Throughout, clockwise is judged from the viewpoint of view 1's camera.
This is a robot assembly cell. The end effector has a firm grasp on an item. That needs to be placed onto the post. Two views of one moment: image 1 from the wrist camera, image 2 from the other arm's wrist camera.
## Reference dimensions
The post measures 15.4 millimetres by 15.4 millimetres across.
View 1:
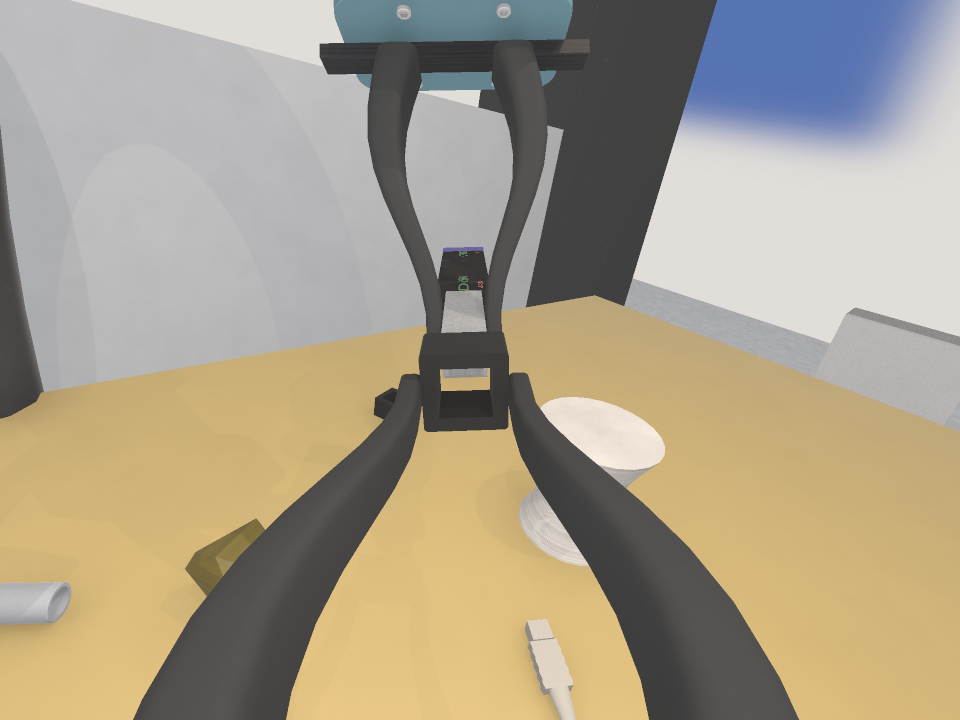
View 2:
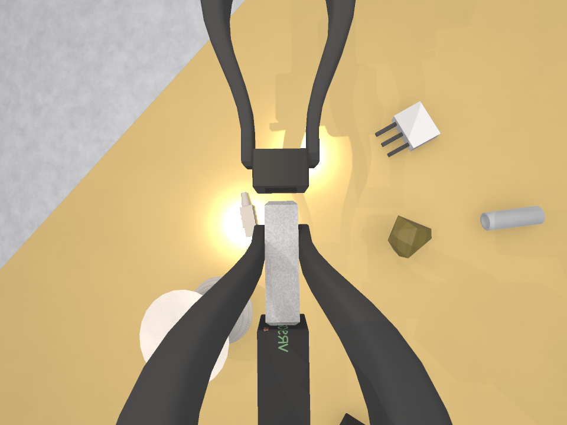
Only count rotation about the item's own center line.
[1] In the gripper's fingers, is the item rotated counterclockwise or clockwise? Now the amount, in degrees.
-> Counterclockwise, 1.2°
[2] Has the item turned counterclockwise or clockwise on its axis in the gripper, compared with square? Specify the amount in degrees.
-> Counterclockwise, 1.2°
